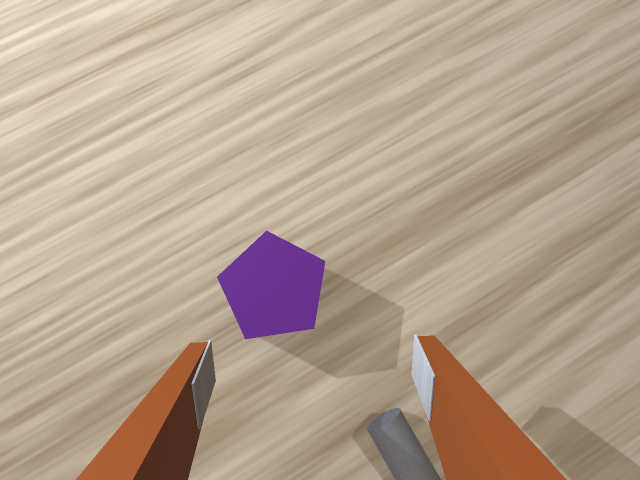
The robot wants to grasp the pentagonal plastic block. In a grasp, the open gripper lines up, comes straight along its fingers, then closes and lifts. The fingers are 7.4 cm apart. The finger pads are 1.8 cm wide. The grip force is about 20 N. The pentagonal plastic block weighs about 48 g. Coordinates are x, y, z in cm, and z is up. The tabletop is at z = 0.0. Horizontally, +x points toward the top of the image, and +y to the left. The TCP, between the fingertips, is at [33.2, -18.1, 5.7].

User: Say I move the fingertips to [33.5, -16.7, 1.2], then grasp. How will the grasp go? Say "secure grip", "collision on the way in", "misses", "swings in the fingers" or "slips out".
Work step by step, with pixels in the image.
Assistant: Open fingertips: [207, 346] and [361, 342]
Their height above the table: 1.2 cm
Way in: clear.
The fingers overlap it by 0.7 cm from their tips.
They meet a corner or a slope.
That's too steep for friction to hold.
Answer: slips out

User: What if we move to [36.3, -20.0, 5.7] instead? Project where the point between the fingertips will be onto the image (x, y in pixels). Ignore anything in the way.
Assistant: [362, 274]
